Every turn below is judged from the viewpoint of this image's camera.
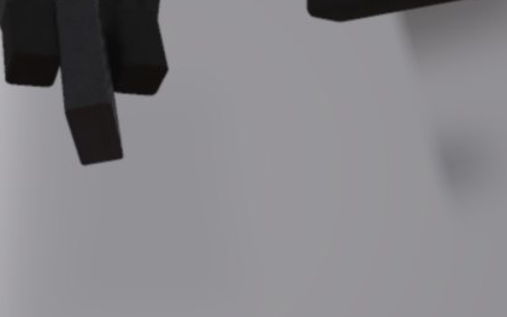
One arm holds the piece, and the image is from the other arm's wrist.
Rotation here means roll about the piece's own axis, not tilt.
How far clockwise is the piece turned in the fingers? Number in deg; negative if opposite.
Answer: -24
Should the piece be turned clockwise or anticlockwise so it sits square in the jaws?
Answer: Clockwise
